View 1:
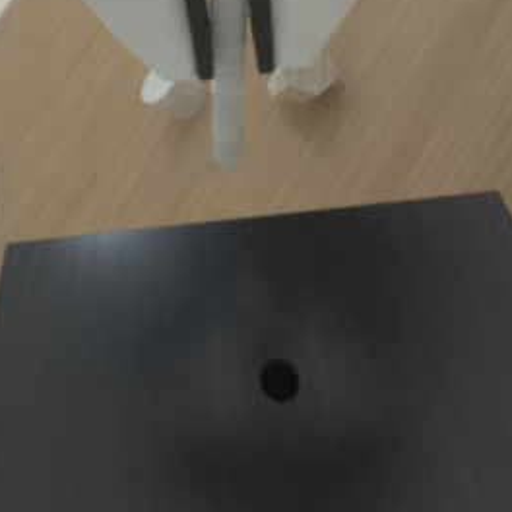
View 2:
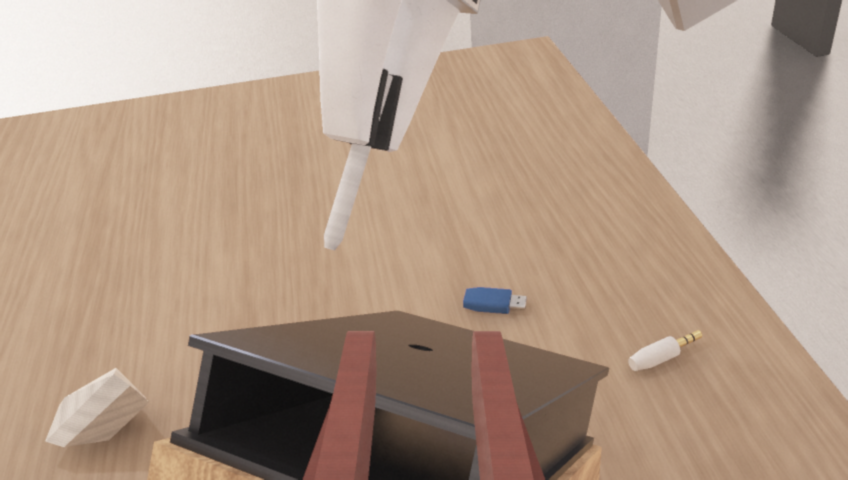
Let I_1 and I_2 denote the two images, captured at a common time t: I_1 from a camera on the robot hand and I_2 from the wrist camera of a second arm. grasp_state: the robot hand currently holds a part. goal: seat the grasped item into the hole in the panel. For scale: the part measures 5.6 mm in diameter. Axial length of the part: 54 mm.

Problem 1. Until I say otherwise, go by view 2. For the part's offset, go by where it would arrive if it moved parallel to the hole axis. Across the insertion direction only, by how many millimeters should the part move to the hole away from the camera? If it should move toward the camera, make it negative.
-10.4 mm
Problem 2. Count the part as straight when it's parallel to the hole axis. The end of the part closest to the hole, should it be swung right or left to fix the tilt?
It should be swung right.
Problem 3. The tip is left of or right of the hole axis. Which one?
Left
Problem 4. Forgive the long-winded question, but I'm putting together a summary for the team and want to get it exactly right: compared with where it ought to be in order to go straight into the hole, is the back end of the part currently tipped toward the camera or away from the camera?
Away
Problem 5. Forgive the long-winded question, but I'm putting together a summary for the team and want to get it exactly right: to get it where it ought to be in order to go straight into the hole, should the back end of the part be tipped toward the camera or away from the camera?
Toward
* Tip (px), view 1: (227, 164)
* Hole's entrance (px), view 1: (279, 380)
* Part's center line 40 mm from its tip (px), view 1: (228, 17)
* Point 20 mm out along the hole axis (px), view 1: (275, 335)
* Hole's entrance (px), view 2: (420, 347)
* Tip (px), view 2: (329, 248)
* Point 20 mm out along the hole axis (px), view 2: (434, 278)
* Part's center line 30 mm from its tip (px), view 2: (359, 150)
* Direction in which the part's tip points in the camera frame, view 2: [-0.29, 0.96, 0.00]
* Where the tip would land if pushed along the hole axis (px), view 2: (315, 320)
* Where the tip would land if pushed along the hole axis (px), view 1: (236, 221)
